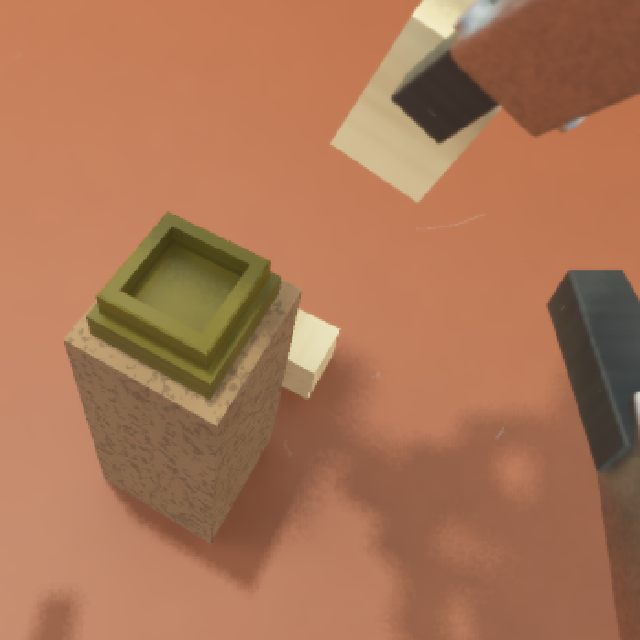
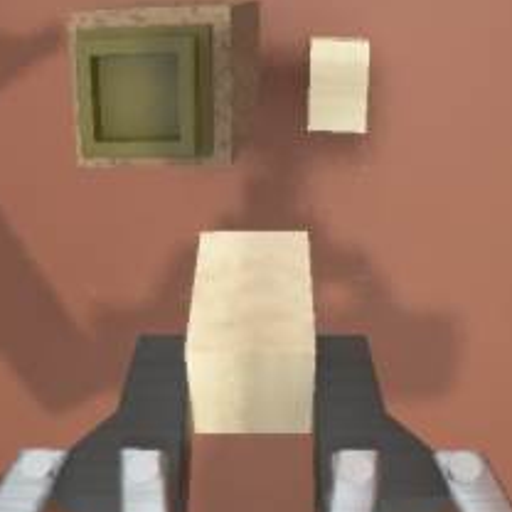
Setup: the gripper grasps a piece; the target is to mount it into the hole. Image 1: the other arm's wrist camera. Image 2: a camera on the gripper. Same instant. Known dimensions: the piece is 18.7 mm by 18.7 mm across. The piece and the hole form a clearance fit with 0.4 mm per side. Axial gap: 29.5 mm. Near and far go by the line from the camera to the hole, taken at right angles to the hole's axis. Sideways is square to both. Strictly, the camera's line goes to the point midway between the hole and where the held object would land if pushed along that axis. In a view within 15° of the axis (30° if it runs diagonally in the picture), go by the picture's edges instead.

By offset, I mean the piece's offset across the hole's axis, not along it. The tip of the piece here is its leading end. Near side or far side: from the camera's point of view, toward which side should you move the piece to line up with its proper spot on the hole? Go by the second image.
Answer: Near side
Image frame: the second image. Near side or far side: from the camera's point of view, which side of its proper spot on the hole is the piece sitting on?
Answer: Far side
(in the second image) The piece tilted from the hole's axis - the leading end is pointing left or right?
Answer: Left
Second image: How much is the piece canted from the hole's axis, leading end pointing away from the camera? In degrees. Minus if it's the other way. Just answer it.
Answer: -11
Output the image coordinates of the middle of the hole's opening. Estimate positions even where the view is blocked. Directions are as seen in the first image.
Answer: [186, 277]
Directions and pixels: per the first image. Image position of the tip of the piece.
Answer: [392, 143]
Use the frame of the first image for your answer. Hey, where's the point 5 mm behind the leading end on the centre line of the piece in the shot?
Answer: [405, 126]
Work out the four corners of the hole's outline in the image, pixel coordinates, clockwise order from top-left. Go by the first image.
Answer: [171, 226], [250, 264], [201, 333], [119, 290]
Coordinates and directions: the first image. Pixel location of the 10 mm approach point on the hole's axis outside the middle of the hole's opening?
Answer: [185, 247]
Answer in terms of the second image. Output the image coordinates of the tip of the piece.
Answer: [255, 273]
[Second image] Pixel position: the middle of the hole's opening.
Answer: [134, 98]
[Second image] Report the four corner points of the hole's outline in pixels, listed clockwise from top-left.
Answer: [89, 55], [178, 52], [180, 141], [94, 142]
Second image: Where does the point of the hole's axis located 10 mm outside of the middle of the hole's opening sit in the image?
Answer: [122, 106]
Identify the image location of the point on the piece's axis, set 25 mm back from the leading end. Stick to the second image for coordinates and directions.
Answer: [252, 372]
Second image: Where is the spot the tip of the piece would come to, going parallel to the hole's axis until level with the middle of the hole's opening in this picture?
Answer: [265, 221]
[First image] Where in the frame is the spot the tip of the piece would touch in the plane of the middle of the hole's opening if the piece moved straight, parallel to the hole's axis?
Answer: [363, 240]
